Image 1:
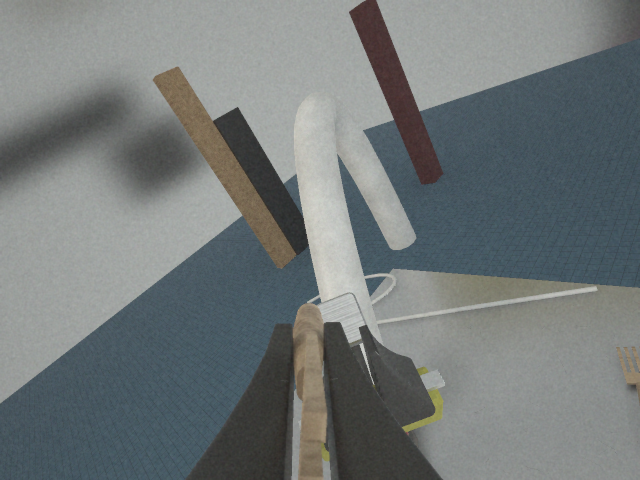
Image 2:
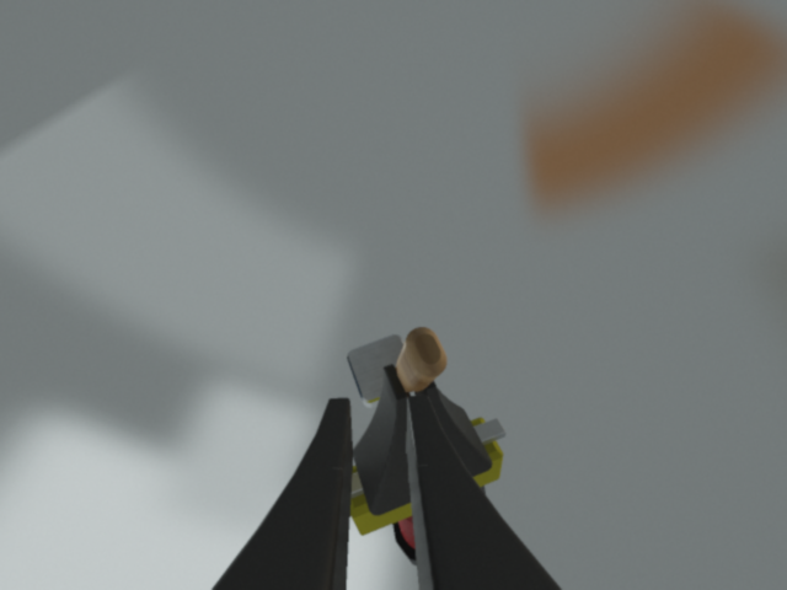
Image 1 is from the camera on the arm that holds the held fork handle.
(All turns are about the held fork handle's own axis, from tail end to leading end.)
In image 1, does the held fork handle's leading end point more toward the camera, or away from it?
Away
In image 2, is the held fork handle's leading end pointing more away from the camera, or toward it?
Toward
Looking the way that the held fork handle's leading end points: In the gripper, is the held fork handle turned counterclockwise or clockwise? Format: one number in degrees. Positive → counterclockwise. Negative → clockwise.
-5
